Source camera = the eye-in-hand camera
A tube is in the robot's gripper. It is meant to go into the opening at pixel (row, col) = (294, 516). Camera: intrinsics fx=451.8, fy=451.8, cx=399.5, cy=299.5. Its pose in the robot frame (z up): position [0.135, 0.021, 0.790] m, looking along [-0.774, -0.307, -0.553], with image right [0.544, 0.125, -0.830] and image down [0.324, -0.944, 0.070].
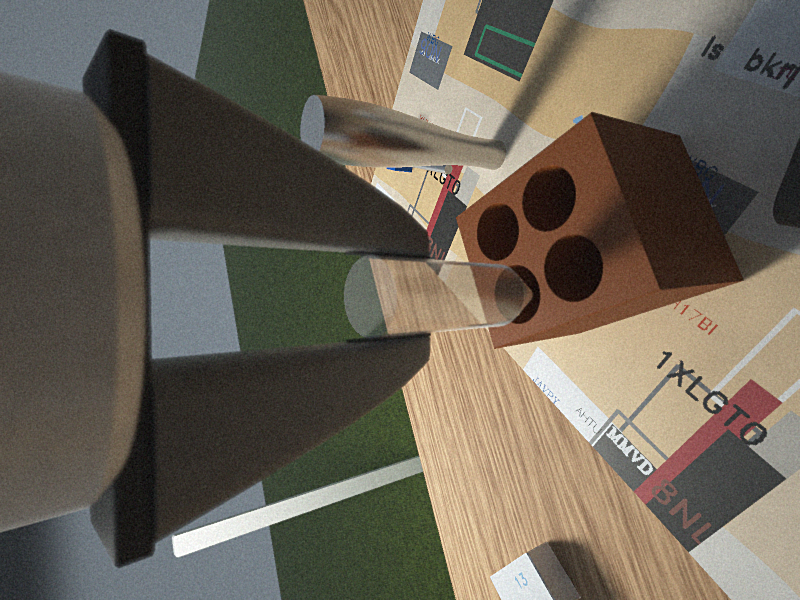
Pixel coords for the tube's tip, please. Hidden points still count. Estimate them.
x=526, y=294

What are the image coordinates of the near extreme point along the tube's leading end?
x=532, y=294

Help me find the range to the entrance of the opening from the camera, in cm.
19.9 cm

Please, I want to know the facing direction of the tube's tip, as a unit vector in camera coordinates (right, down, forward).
[0.73, -0.01, 0.69]

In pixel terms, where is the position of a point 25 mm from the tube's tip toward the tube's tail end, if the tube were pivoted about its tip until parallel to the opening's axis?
x=480, y=299

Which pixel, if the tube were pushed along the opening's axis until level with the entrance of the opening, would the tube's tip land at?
x=537, y=293

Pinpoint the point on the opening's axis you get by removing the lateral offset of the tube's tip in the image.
x=505, y=295

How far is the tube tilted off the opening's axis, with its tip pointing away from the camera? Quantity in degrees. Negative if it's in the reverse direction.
10

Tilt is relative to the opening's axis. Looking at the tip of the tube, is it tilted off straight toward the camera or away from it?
Away

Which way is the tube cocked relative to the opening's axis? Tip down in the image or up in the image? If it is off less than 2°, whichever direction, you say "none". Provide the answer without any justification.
down

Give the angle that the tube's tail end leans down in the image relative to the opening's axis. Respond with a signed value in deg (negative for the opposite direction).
-3

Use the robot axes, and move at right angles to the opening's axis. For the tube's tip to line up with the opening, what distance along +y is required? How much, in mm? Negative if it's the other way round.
-4

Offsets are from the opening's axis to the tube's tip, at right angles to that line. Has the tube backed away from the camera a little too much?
No

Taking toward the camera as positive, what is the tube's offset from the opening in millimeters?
11 mm

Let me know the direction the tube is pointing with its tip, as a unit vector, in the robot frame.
[-0.14, -0.11, -0.98]

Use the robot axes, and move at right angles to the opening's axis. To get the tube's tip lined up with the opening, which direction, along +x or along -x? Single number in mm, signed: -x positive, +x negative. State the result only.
10

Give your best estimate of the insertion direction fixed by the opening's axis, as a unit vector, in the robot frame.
[0.00, 0.00, -1.00]
